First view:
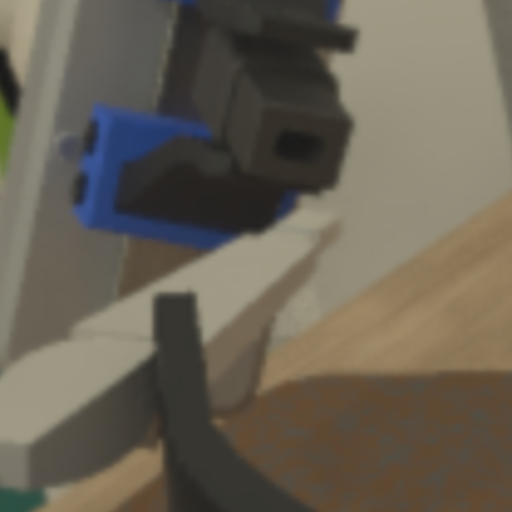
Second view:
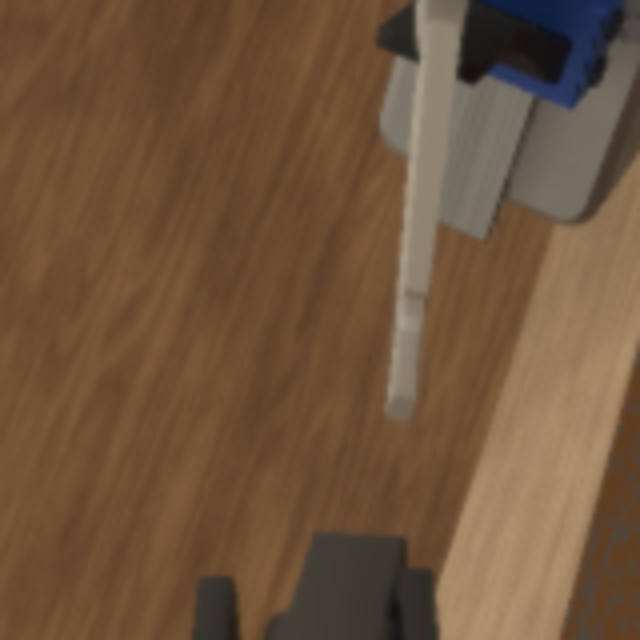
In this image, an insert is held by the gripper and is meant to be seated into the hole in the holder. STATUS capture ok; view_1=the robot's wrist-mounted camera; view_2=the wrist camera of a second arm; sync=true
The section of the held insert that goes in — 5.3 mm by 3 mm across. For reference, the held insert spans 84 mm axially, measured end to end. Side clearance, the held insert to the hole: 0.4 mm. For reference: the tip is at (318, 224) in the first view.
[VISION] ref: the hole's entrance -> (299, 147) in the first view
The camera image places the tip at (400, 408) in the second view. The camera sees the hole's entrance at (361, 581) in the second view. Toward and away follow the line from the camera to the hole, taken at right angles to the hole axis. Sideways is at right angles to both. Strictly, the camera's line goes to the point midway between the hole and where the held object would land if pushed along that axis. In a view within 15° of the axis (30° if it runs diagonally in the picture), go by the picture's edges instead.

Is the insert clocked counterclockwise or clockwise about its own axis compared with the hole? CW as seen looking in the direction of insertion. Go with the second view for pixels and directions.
Counterclockwise
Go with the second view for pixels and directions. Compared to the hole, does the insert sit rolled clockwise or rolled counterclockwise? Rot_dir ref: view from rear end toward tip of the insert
Counterclockwise
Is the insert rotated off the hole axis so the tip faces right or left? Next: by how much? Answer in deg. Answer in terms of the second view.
7° right
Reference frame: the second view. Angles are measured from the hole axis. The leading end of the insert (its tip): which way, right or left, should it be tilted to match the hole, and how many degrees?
Left, 7°
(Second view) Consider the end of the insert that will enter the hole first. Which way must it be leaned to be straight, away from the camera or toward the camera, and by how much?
Toward the camera, 26°
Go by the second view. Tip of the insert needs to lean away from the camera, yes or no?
No
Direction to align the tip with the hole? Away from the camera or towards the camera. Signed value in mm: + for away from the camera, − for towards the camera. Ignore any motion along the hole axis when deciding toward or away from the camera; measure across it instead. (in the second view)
3
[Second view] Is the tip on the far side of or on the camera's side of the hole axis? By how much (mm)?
3 mm to the camera's side
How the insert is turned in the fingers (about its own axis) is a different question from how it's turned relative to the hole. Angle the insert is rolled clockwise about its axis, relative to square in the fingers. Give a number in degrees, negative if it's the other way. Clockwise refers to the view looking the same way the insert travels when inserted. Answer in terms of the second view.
5
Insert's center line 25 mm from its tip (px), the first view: (250, 275)
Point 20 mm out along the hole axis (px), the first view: (332, 199)
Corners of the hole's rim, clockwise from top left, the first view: (279, 128), (327, 137), (319, 166), (271, 157)
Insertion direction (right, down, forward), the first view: [-0.10, -0.31, 0.94]
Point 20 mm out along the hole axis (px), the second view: (387, 478)
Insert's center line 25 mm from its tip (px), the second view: (418, 239)
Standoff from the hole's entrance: 30 mm
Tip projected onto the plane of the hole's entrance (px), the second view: (363, 552)
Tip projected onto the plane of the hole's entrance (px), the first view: (270, 144)
